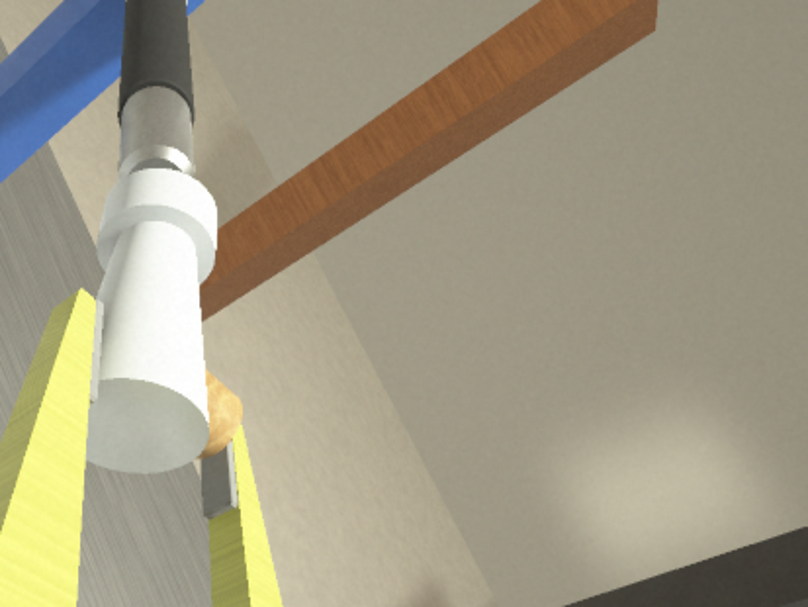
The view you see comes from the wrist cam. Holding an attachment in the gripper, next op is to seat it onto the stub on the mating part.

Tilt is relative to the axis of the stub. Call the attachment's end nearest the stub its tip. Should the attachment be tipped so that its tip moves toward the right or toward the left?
Its tip should move toward the left.
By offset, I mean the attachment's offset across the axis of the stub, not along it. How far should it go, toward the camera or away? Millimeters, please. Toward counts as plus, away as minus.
-2.3 mm
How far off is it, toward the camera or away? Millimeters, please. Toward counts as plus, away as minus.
+2.3 mm
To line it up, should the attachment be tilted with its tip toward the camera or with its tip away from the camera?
Tilt it 4° with its tip away from the camera.
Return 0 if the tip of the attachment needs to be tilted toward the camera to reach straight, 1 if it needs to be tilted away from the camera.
1
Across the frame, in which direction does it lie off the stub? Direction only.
right
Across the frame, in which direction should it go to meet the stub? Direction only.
left
